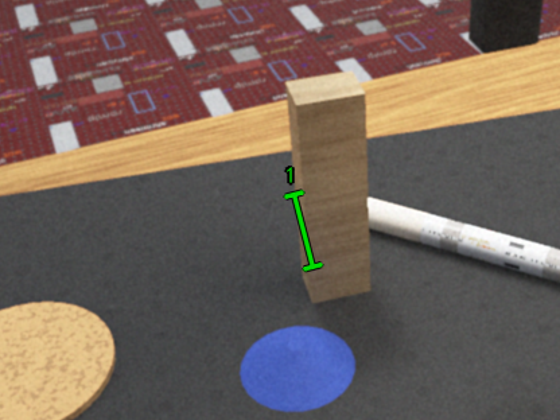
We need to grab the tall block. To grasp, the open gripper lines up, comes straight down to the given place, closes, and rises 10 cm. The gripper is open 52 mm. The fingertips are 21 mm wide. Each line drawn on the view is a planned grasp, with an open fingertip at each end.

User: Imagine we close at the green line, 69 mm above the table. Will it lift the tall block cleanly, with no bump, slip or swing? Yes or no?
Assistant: No
